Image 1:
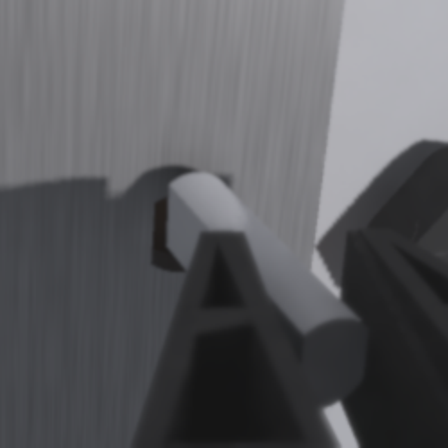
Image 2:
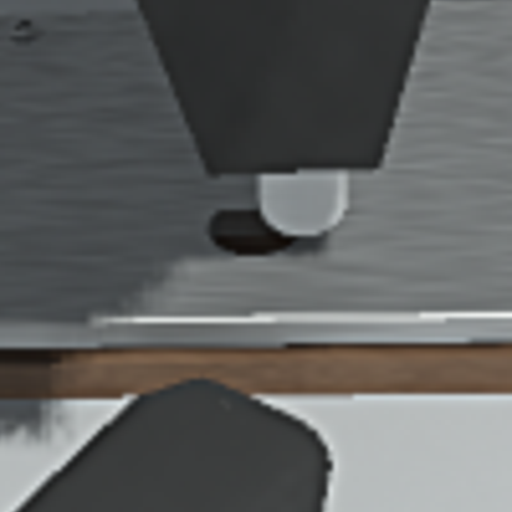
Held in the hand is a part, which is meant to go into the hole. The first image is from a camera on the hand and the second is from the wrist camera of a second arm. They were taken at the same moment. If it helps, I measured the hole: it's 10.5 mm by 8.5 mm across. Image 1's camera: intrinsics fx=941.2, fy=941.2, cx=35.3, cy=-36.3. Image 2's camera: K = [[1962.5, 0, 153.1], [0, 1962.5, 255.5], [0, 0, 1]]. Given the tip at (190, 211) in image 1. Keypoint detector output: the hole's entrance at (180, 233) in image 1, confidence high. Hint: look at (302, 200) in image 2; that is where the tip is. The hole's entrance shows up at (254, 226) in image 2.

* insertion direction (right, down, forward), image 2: [0.08, 0.78, 0.62]
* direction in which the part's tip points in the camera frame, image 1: [-0.32, -0.29, 0.90]
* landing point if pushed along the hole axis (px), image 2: (303, 226)
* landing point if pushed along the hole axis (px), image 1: (185, 192)
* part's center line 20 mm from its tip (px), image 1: (294, 328)
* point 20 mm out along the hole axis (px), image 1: (214, 360)
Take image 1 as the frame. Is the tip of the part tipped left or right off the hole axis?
left
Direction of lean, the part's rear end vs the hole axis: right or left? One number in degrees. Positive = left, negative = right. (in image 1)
-18
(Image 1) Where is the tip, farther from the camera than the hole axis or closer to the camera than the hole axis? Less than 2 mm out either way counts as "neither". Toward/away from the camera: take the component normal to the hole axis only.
closer
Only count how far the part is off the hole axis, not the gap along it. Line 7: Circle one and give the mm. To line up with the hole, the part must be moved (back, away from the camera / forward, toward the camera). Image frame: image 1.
Back, away from the camera, 5.1 mm
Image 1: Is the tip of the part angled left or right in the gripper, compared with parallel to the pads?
left
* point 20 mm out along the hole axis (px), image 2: (245, 74)
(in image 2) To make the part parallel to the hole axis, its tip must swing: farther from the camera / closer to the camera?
closer
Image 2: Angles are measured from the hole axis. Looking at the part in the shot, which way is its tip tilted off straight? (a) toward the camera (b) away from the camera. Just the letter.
b
